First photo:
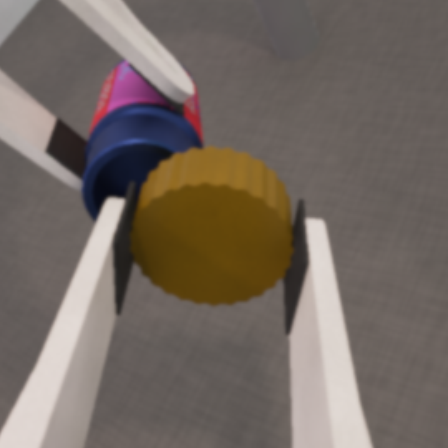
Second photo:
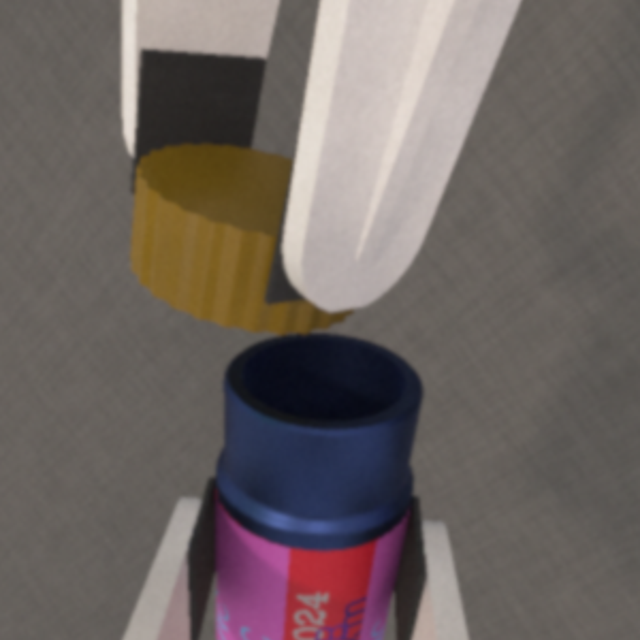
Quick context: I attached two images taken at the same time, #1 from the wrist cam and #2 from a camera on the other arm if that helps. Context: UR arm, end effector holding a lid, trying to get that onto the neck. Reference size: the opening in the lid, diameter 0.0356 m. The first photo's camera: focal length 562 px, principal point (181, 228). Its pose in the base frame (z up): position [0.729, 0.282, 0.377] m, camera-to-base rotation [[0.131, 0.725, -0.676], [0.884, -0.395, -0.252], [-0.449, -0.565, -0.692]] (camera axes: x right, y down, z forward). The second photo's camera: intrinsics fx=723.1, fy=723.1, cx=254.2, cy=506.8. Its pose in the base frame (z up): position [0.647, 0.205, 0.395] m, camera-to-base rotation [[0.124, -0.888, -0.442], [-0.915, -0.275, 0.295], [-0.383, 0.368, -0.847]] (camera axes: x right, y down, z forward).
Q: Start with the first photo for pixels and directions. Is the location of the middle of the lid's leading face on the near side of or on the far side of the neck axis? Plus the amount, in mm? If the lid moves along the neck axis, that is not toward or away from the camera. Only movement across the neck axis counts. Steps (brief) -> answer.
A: The first photo: leading end at (214, 211), neck at (141, 195)
The second photo: leading end at (245, 275), neck at (323, 376)
Let g be the gap along the axis, d the offset away from the first photo's camera, and s the offset to the right in the first photo
s ≈ 19.6 mm
In the first photo it looks 2.5 mm out along the axis: 0.51 g + 0.85 d - 0.1 s = 2.5
In the second photo it looks 16.1 mm out along the axis: 0.87 g + 0.35 d + 0.34 s = 16.1
Solving: g = 11.5 mm, d = -1.7 mm
So: near side, 1.7 mm
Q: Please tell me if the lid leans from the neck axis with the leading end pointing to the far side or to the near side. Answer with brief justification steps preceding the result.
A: If it were straight, the lid would be seen about 33° from end-on
It's seen about 38° from end-on
Its tail end leans 38 - 33 = 5° to the far side, so its leading end points to the near side
So: near side
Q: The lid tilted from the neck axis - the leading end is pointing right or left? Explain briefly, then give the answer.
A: Leading end at (214, 211)
10 mm back along its center line: (211, 236)
If it were straight, that would be at (216, 233)
The difference has a component of 5.0 px left
At about 4.02 px/mm, that's 5.0 / 4.02 = 1.2 mm
Its tail end leans asin(1.2 / 10) = 7° that way, so its leading end points right
So: right
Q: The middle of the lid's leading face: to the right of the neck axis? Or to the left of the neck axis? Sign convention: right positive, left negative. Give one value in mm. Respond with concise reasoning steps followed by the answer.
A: Leading end at (214, 211), neck at (141, 195)
Gap along the axis ≈ 11.4 mm
Pushed straight on, it lands at (211, 189)
Its miss has a component of 69.9 px right
Scale that way ≈ 3.57 px/mm
Offset = 69.9 / 3.57 = 19.6 mm
So: 19.6
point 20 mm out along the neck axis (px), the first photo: (138, 236)
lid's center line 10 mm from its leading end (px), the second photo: (256, 218)
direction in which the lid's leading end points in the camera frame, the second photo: [-0.18, 0.73, 0.65]
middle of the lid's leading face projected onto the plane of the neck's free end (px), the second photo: (244, 335)
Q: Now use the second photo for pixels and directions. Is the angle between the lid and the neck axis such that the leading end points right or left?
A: left
